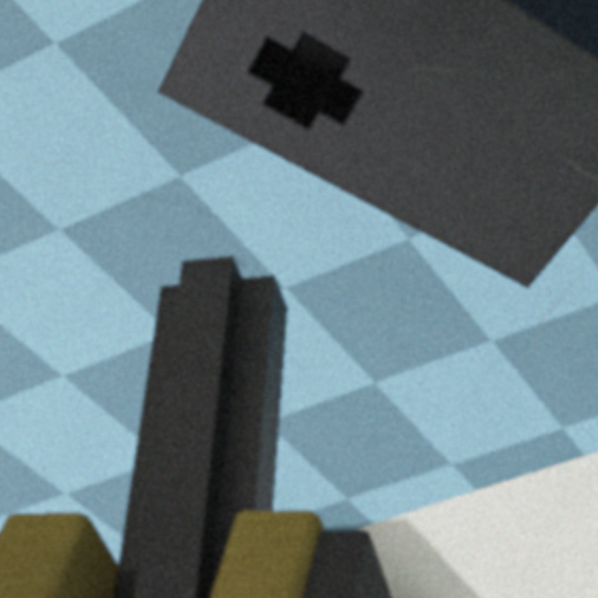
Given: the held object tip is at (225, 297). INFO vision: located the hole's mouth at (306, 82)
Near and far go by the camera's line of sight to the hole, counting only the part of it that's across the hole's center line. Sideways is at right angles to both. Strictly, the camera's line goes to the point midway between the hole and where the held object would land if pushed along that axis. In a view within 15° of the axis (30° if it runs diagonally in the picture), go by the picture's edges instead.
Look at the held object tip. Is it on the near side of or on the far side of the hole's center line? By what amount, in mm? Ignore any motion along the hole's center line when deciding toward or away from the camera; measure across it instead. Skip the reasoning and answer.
1.0 mm to the far side

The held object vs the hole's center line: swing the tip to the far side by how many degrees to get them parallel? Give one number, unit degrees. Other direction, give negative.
1

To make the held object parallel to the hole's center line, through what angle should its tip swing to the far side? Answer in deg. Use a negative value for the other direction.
1

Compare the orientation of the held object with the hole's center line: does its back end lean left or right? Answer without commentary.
Right

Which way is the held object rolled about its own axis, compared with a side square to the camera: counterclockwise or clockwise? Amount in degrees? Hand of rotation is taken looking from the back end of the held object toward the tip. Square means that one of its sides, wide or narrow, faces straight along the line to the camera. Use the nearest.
21° counterclockwise
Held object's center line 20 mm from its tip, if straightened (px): (179, 418)
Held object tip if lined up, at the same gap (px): (227, 291)
